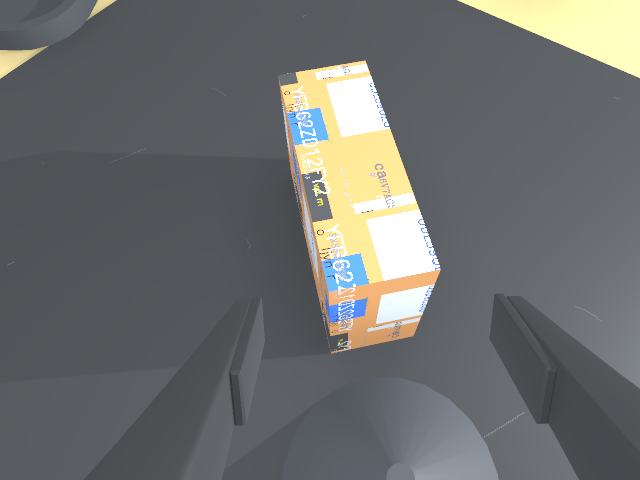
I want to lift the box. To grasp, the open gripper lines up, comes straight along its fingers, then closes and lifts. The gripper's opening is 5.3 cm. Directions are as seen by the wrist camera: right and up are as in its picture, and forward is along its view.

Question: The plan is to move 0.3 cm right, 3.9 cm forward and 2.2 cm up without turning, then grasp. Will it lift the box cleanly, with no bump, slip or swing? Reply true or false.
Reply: true

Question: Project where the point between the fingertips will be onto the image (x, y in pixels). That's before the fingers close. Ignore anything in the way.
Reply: (371, 226)

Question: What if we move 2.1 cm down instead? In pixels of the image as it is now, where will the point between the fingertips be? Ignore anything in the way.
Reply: (376, 407)

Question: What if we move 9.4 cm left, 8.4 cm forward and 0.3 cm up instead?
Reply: (118, 277)

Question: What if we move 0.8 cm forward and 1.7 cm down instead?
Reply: (373, 380)

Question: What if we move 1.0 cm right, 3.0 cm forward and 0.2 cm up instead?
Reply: (400, 295)

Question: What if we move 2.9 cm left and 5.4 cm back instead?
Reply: (189, 385)

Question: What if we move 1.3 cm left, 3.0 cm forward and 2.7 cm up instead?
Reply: (320, 208)

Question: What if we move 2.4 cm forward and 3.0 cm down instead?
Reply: (366, 409)
